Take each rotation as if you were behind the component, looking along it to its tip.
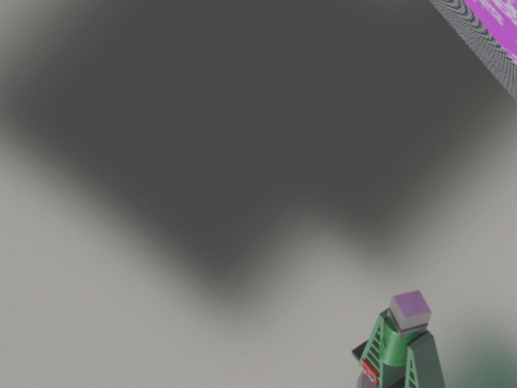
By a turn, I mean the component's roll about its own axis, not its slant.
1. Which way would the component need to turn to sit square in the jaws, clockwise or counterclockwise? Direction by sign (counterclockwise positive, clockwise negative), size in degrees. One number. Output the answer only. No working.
-14

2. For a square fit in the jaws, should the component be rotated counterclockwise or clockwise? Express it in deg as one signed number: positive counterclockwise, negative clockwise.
-14

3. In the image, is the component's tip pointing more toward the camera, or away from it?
toward
